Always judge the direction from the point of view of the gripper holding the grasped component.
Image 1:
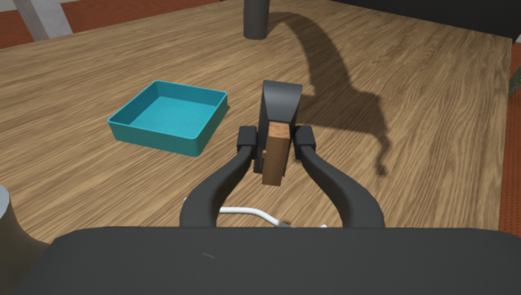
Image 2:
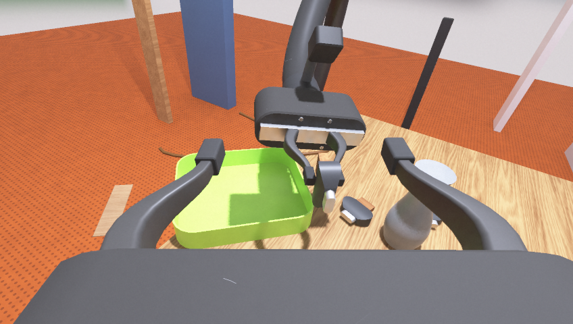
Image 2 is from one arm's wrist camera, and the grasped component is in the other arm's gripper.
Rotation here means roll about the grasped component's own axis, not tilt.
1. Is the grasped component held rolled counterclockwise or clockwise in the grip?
clockwise
